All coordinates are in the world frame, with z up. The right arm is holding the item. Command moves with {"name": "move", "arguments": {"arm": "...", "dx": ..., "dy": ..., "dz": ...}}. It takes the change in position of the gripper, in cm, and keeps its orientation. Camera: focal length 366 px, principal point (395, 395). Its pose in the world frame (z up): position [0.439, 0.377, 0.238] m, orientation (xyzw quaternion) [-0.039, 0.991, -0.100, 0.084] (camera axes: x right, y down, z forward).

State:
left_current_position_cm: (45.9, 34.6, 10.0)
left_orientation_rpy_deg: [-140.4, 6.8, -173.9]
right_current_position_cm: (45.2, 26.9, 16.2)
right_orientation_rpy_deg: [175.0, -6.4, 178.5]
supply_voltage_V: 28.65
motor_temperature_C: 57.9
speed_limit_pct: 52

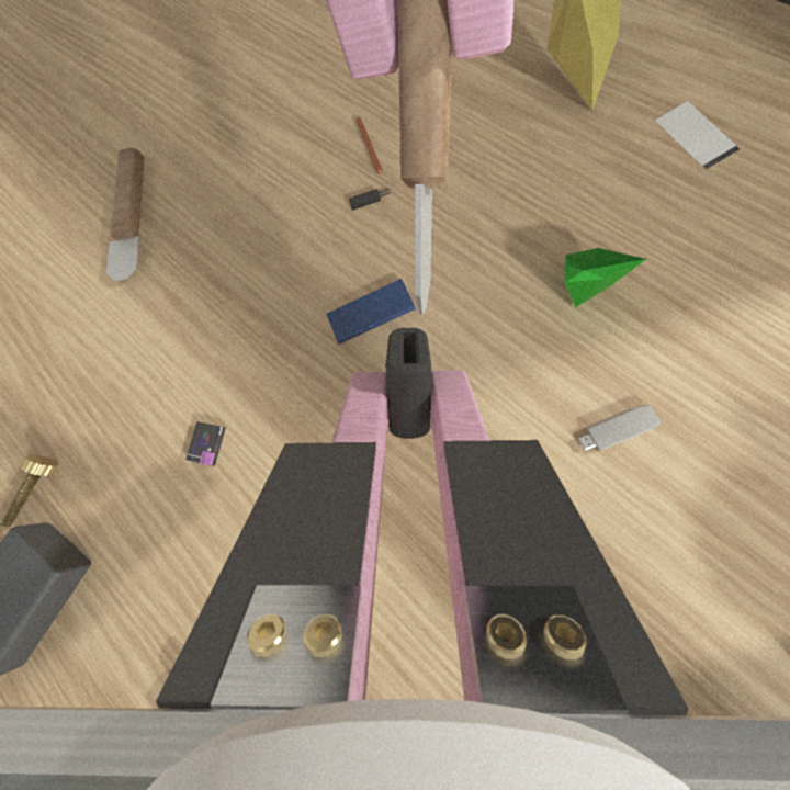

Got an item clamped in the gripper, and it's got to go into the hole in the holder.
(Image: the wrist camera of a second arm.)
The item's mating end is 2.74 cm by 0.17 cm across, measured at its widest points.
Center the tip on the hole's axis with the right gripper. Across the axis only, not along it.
{"name": "move", "arguments": {"arm": "right", "dx": 0.5, "dy": -0.1, "dz": -0.1}}
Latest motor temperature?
57.9 C
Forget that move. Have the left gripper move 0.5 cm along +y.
{"name": "move", "arguments": {"arm": "left", "dx": 0.0, "dy": 0.5, "dz": 0.0}}
